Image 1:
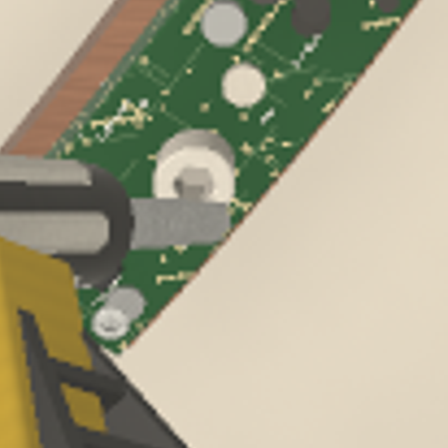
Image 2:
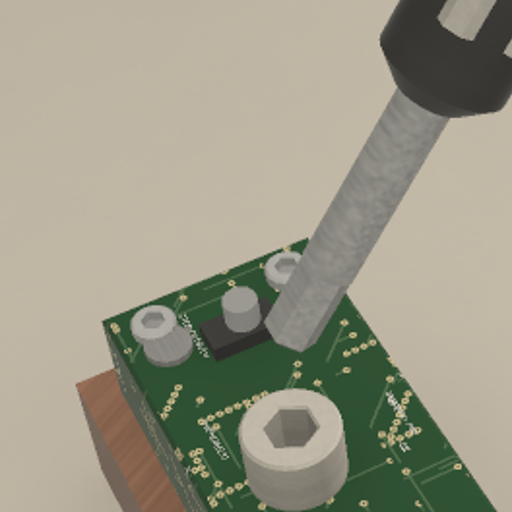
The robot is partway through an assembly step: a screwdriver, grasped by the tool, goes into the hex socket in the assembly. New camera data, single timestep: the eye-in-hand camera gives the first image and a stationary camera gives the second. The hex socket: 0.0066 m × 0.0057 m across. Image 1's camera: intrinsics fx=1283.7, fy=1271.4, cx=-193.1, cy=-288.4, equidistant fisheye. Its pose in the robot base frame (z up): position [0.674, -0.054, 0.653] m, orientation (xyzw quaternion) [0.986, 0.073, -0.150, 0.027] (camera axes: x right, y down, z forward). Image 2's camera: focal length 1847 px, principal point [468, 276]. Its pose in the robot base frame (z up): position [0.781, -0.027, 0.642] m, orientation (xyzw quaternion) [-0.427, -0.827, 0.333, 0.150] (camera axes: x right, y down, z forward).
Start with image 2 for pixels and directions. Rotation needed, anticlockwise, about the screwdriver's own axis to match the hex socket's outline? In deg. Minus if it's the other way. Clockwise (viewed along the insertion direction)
0

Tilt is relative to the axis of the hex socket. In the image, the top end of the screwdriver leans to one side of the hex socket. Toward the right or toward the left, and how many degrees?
Toward the right, 32°

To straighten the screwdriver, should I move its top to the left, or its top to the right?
Top to the left

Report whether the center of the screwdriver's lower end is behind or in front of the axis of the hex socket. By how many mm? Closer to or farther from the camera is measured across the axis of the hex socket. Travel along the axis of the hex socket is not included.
In front, 4.4 mm

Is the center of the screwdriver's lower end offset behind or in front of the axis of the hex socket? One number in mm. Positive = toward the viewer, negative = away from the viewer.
4.4

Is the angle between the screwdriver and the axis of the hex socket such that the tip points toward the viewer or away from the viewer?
Toward

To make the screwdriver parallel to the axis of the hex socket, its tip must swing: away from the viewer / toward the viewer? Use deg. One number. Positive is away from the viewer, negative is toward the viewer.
8
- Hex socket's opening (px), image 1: [194, 186]
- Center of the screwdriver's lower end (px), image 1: [212, 220]
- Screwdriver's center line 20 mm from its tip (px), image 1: [144, 223]
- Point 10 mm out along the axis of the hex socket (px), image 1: [193, 212]
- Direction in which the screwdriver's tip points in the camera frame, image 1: [0.66, 0.31, 0.68]
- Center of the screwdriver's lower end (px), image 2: [288, 335]
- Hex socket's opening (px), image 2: [290, 427]
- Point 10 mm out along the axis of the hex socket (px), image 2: [280, 373]
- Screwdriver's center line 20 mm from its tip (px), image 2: [369, 195]
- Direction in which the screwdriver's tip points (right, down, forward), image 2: [-0.47, 0.74, 0.47]
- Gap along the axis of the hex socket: 21.4 mm
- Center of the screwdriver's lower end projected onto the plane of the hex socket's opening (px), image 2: [307, 453]
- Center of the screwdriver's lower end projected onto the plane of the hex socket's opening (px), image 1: [213, 162]

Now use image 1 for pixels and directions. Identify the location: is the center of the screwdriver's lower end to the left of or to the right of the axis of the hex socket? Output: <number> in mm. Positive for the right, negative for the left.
2.7

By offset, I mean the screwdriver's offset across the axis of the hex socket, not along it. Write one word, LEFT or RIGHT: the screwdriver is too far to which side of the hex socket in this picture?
RIGHT

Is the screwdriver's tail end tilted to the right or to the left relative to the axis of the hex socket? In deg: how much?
Left, 25°

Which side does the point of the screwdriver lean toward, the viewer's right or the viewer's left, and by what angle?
The viewer's right, 25°
